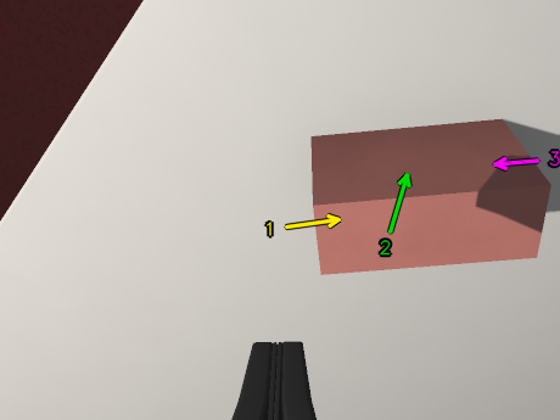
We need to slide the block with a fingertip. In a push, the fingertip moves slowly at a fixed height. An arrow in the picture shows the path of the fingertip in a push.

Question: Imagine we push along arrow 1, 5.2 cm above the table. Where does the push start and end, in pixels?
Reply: From (286, 227) to (338, 219)

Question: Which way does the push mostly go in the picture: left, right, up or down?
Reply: right

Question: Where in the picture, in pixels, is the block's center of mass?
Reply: (416, 192)

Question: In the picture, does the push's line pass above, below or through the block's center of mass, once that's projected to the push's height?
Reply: Through it

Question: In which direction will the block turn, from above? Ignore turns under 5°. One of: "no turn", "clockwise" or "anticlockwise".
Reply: no turn
